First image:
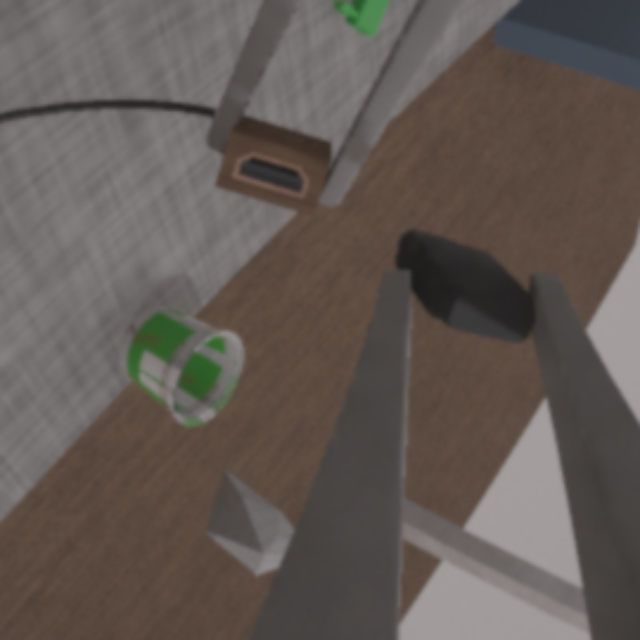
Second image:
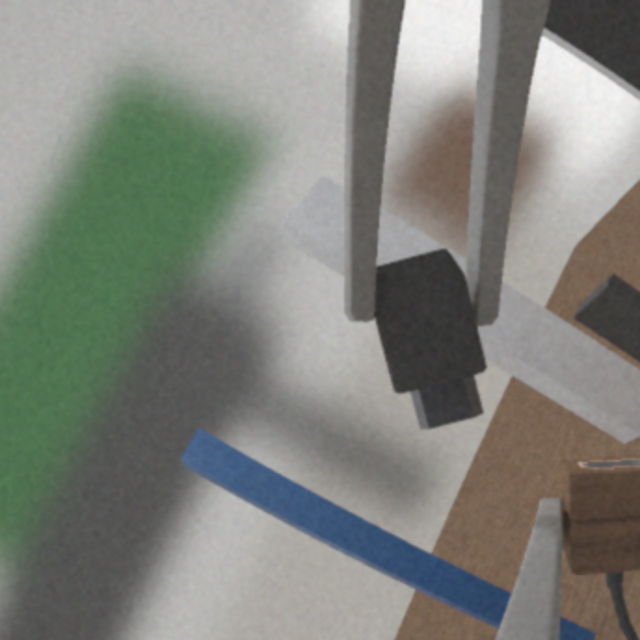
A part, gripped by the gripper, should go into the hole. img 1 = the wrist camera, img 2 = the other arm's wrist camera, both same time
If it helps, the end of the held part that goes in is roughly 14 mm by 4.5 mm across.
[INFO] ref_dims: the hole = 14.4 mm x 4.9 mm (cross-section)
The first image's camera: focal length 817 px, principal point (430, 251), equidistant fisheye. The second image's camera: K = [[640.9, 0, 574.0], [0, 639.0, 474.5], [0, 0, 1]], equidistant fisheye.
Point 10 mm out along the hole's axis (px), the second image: (615, 419)
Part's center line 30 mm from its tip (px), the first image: (481, 305)
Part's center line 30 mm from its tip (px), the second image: (417, 284)
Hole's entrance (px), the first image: (272, 173)
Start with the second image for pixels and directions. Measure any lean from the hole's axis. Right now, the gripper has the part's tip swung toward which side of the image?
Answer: Right
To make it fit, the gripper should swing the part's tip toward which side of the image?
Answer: Left
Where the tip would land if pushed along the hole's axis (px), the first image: (424, 228)
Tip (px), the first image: (430, 243)
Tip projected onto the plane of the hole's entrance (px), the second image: (455, 471)
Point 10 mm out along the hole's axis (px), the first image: (268, 184)
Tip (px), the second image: (452, 421)
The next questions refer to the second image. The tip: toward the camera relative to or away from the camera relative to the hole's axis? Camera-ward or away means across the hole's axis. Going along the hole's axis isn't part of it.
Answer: Toward
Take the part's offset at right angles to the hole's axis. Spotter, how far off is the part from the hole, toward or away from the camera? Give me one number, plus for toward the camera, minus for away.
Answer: +1.5 mm
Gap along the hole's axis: 11.0 mm
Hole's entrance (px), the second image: (615, 464)
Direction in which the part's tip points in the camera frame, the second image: [0.21, 0.93, 0.31]
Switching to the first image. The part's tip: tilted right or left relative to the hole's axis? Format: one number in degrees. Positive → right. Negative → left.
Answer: -10.7
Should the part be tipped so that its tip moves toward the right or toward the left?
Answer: Its tip should move toward the right.
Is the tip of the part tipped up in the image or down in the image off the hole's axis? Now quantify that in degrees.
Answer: Up, 3.9°
